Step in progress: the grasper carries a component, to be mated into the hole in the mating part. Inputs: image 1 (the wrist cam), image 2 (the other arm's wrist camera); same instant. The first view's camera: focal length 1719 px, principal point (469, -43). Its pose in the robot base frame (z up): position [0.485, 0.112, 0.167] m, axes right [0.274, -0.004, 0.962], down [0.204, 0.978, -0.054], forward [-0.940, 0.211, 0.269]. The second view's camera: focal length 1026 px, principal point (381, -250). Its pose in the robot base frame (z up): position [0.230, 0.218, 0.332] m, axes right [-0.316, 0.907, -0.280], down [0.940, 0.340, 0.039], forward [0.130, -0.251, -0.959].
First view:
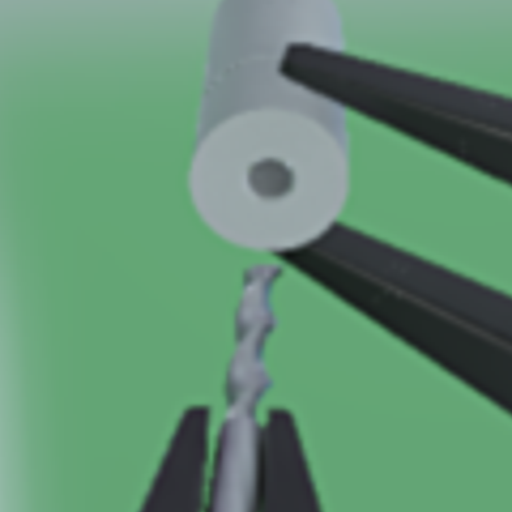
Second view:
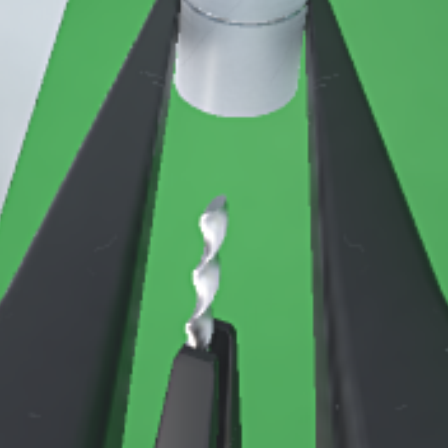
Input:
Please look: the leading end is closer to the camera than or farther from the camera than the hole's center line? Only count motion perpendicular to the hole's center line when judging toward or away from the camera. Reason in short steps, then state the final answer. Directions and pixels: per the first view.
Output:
The first view: leading end at (263, 272), hole at (269, 180)
The second view: leading end at (216, 203), hole at (236, 79)
Let g be the gap along the axis, d the offset away from the first view's camera, and s the offset to the right in the first view
s ≈ -0.2 mm
In the first view it looks 9.2 mm out along the axis: 0.47 g + 0.88 d = 9.2
In the second view it looks 18.1 mm out along the axis: 0.83 g + 0.19 d + 0.53 s = 18.1
Solving: g = 22.3 mm, d = -1.4 mm
Answer: Closer
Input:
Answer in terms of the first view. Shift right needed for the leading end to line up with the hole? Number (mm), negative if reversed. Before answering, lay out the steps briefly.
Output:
Leading end at (263, 272), hole at (269, 180)
Gap along the axis ≈ 22.3 mm
Pushed straight in, it lands at (268, 170)
Its miss has a component of 1.9 px left
Scale that way ≈ 8.9 px/mm
Offset = 1.9 / 8.9 = 0.2 mm
Answer: 0.2
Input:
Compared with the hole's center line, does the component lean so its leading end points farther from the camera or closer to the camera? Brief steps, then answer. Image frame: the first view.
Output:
If it were straight, the component would be seen about 31° from end-on
It's seen about 28° from end-on
Its tail end leans 31 - 28 = 3° closer to the camera, so its leading end points farther from the camera
Answer: Farther
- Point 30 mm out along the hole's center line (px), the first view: (262, 326)
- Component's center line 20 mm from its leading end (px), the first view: (249, 378)
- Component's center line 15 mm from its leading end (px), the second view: (206, 279)
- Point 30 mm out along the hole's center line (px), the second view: (220, 248)
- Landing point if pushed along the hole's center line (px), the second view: (228, 76)
